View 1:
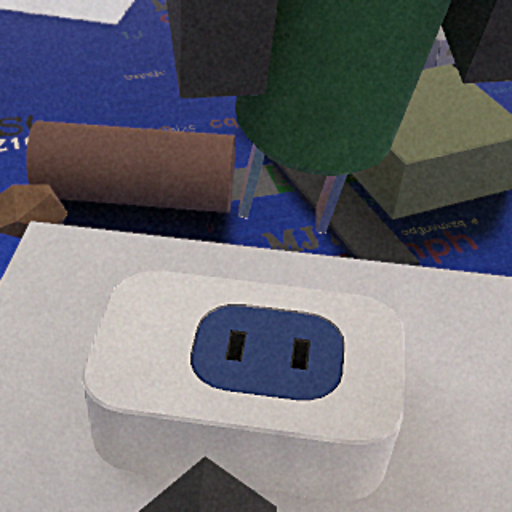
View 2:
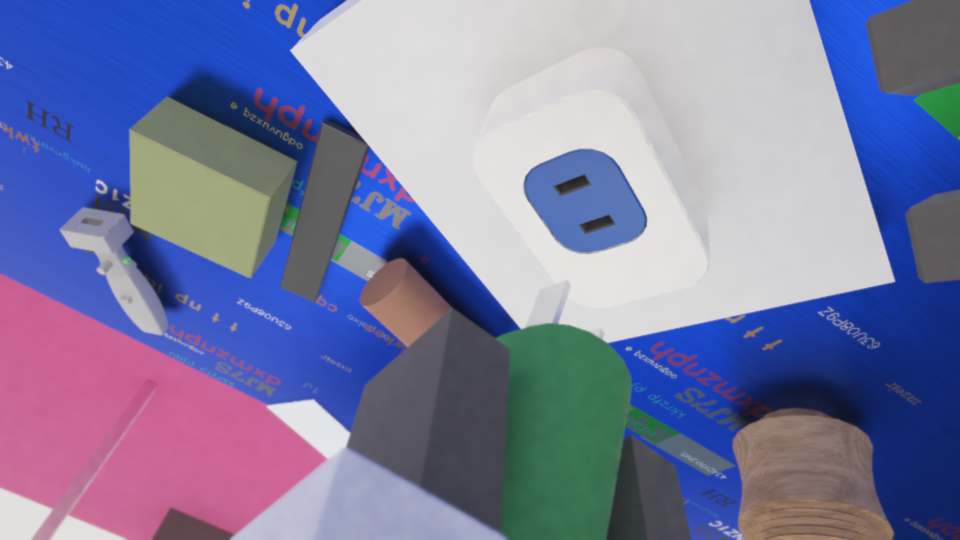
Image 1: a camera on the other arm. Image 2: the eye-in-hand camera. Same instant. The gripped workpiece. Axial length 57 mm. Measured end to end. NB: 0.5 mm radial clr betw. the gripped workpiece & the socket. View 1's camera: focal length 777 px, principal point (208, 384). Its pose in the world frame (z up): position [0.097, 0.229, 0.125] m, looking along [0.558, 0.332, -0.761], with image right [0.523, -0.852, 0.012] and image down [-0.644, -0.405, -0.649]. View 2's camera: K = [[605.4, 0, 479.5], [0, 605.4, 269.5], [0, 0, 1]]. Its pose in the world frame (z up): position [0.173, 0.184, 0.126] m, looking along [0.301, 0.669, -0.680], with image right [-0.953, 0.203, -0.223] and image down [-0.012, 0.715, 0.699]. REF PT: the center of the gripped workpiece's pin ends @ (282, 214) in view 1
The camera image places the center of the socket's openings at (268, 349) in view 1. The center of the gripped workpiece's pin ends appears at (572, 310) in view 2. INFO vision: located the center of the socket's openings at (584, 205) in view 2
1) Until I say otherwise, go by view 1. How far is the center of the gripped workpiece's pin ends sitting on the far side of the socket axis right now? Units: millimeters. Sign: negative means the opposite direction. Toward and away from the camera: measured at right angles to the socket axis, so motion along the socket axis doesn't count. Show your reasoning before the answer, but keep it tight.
View 1: tip at (282, 214), socket at (268, 349)
View 2: tip at (572, 310), socket at (584, 205)
Let g be the gap along the axis, d the offset away from view 1's camera, and s the offset to the right in view 1
s ≈ 0.0 mm
In view 1 it looks 22.0 mm out along the axis: 0.69 g + 0.73 d = 22.0
In view 2 it looks 1.1 mm across the axis (right is positive): -0.8 d - 0.6 s = 1.1
Solving: g = 33.3 mm, d = -1.4 mm
Answer: -1.4
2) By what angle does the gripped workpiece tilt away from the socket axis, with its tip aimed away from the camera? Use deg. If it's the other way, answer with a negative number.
0
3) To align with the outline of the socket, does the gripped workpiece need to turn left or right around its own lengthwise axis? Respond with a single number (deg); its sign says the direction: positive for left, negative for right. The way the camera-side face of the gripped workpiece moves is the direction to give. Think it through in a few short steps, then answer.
Across its tip, its midline runs from (239, 206) to (324, 222)
Matched to the socket, that would run from (239, 203) to (324, 224)
So it's rolled about 5° right
Answer: 5
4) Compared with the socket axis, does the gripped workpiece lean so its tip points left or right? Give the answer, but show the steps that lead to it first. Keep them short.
Tip at (282, 214)
30 mm back along its center line: (337, 35)
If it were straight, that would be at (301, 29)
The difference has a component of 36.8 px right
At about 7.58 px/mm, that's 36.8 / 7.58 = 4.9 mm
Its tail end leans asin(4.9 / 30) = 9° that way, so its tip points left
Answer: Left
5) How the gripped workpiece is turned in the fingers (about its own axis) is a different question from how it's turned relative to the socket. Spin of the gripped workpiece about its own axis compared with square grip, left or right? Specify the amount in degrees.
12 deg left
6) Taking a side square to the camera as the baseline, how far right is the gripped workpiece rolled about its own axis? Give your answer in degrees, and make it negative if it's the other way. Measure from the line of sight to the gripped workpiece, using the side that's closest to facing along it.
10
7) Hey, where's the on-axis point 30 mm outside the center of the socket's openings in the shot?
(280, 226)
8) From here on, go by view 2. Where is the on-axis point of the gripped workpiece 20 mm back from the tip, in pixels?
(549, 384)
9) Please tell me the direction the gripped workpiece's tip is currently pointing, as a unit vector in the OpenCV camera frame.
[0.31, -0.58, 0.75]
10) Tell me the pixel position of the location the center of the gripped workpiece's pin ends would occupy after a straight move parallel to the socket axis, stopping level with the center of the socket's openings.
(589, 203)
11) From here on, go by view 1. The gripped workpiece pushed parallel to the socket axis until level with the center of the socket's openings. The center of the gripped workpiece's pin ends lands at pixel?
(267, 354)
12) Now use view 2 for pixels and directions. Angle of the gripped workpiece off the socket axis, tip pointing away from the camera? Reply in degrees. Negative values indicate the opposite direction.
8
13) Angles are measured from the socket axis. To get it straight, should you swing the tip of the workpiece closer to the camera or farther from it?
closer
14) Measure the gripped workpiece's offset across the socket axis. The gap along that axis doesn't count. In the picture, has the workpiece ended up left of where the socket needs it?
No
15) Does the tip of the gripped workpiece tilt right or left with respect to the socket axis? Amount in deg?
5 deg right
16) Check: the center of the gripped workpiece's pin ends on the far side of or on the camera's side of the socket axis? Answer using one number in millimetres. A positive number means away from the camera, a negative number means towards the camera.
-0.7
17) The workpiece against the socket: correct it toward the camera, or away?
away
